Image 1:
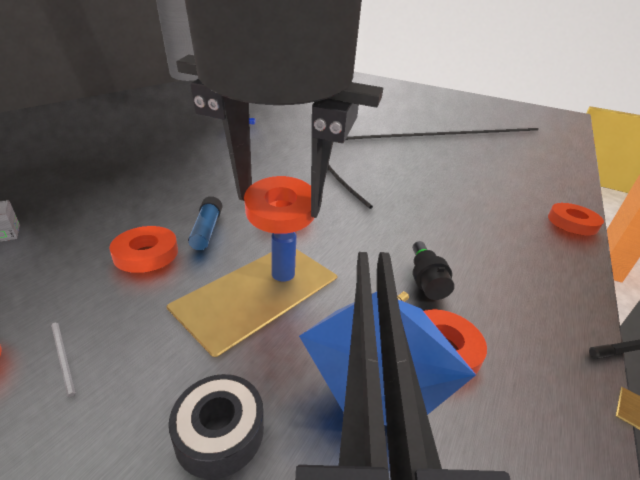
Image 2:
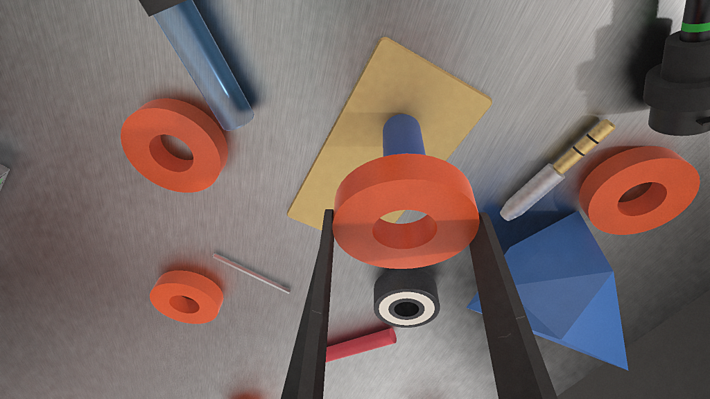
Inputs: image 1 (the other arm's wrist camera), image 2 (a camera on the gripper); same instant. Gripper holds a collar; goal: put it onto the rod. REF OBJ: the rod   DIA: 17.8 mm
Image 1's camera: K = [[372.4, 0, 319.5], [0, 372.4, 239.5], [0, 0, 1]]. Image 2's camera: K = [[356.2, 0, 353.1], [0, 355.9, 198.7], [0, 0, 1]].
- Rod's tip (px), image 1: (284, 234)
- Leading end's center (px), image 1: (281, 210)
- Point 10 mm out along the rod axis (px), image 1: (284, 222)
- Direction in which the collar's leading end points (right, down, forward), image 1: [-0.05, 0.72, 0.69]
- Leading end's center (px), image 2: (402, 204)
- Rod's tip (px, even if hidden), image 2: (406, 174)
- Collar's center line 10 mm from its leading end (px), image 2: (404, 227)
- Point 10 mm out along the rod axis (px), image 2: (407, 189)
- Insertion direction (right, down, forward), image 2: [0.06, -0.62, 0.79]
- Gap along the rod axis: 19 mm
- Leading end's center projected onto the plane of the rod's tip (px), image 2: (399, 174)
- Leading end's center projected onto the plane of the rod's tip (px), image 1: (280, 233)
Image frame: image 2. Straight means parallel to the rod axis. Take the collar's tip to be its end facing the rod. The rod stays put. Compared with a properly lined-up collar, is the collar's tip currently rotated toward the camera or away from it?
The tip is rotated 10° toward the camera.
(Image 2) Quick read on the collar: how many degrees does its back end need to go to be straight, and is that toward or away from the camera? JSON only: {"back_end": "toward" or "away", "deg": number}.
{"back_end": "toward", "deg": 10}
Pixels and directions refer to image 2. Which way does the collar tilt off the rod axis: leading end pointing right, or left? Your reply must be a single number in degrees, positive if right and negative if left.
0
